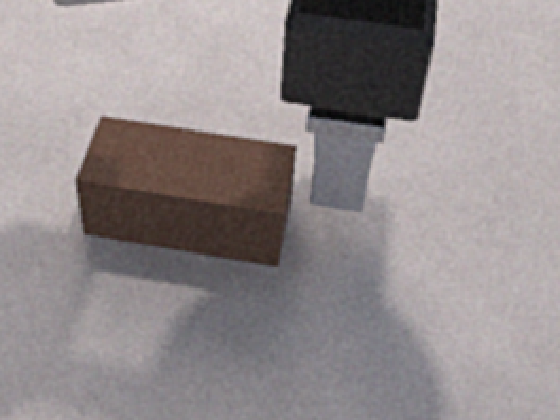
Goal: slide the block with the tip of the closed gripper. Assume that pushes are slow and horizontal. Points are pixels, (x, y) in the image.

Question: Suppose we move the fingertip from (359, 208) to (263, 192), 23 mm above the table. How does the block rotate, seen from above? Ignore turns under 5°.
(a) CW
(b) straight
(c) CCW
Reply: b

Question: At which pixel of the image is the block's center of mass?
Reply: (188, 190)

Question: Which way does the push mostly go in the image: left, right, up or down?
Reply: left
